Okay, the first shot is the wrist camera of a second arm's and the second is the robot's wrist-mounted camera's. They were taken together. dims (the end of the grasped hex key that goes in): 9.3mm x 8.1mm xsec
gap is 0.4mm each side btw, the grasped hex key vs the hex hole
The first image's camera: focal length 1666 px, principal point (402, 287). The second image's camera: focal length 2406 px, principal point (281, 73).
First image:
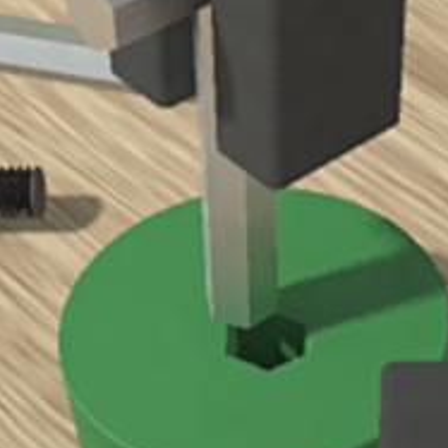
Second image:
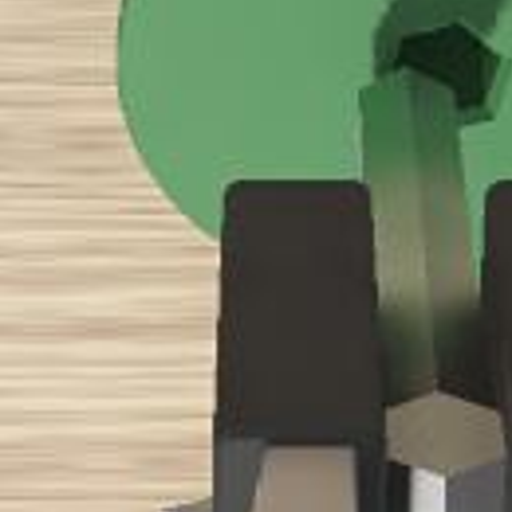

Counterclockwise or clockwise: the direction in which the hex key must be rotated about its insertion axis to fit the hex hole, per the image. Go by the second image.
clockwise

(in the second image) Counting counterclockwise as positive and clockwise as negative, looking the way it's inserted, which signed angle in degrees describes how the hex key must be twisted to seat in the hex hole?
-13°

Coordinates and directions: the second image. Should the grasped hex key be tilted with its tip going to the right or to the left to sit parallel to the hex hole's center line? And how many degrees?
Right, 1°

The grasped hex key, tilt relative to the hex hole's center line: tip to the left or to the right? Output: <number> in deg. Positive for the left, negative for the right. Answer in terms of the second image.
1

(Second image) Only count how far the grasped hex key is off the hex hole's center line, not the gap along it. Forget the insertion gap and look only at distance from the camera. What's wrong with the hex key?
Too far from the camera.

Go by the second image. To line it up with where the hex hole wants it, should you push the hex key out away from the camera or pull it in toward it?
Pull in

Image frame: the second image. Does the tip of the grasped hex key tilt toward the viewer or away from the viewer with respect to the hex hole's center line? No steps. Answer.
Away

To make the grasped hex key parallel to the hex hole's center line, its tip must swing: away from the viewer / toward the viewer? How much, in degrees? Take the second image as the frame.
Toward, 4°
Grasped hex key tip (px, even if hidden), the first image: (242, 305)
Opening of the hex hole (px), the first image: (269, 335)
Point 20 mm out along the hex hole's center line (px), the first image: (257, 219)
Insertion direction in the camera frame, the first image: [0.01, 0.70, 0.72]
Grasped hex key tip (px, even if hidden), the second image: (404, 110)
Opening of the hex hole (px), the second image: (444, 77)
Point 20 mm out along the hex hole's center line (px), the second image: (457, 214)
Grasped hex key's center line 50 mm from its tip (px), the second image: (438, 475)
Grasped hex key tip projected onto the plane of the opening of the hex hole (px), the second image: (403, 88)
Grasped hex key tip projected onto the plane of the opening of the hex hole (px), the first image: (244, 325)

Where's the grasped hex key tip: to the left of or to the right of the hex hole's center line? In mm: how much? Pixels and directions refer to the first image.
Left, 3.0 mm

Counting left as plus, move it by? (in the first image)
-3.0 mm

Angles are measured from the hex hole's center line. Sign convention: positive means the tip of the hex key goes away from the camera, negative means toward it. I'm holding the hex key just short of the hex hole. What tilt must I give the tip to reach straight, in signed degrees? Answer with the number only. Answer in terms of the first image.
2
